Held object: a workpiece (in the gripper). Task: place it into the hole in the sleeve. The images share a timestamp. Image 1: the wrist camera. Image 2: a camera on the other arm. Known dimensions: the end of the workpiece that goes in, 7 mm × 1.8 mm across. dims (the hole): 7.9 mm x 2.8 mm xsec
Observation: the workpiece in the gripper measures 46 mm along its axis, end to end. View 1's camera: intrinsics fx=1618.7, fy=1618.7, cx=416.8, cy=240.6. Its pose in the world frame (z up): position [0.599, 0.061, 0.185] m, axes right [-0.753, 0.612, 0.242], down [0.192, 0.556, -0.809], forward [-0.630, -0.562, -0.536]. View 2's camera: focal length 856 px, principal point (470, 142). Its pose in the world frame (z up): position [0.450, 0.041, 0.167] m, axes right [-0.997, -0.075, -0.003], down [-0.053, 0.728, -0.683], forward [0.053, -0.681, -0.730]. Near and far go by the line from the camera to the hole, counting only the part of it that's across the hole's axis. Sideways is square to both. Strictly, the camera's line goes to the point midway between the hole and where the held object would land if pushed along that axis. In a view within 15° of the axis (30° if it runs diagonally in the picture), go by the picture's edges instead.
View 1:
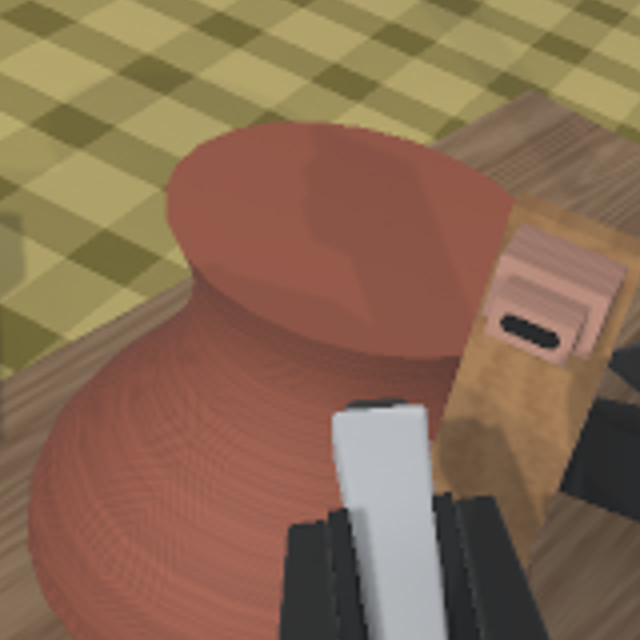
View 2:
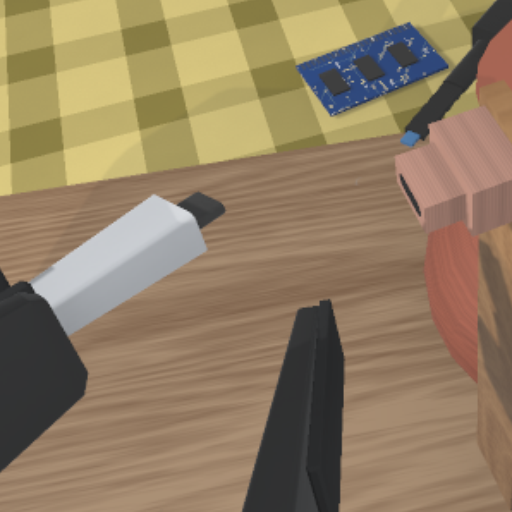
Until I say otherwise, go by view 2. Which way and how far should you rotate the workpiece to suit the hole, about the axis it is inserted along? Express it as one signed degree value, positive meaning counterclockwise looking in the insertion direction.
-16.7°

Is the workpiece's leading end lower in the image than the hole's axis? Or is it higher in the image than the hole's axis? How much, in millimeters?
Higher, 8.4 mm

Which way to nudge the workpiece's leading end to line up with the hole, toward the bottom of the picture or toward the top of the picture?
Down

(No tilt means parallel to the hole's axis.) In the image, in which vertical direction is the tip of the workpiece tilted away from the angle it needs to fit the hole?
Up

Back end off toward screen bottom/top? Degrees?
Toward screen bottom, 14.9°

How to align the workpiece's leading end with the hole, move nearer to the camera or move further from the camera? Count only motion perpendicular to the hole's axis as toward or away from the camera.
Nearer

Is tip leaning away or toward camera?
away

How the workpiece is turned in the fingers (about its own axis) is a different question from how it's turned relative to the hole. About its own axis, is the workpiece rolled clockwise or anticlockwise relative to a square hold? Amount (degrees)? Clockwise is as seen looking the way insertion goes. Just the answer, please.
Clockwise, 4.4 degrees
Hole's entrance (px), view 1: (530, 332)
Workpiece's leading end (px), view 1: (375, 405)
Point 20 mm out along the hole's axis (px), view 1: (478, 418)
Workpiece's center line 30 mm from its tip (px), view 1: (401, 584)
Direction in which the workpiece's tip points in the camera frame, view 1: [-0.10, -0.47, 0.87]
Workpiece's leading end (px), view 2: (211, 201)
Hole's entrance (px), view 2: (410, 194)
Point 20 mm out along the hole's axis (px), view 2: (275, 243)
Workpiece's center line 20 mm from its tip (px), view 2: (84, 285)
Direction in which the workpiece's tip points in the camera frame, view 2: [0.62, -0.49, 0.61]
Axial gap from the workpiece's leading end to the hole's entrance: 26.1 mm
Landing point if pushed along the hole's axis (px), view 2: (382, 143)
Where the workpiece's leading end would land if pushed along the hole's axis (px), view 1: (453, 294)
